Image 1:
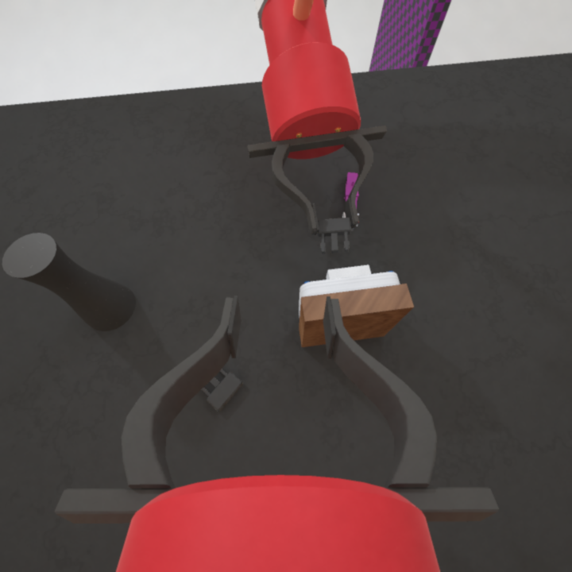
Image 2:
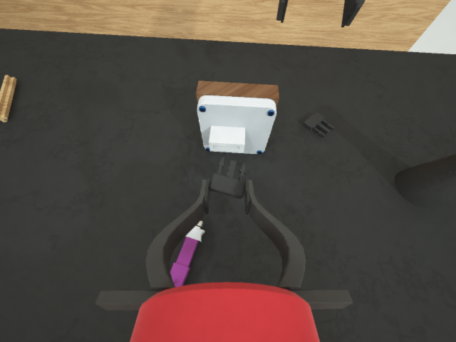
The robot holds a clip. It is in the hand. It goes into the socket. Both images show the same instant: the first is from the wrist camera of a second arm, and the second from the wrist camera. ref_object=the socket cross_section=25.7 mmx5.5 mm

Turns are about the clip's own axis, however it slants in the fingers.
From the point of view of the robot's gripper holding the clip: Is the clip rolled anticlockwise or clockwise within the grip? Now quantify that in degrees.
10 deg clockwise
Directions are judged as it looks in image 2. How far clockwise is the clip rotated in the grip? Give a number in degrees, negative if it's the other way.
10
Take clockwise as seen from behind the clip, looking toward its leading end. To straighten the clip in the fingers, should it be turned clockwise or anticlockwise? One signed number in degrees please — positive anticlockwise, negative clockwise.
10
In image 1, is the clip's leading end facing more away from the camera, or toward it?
Toward
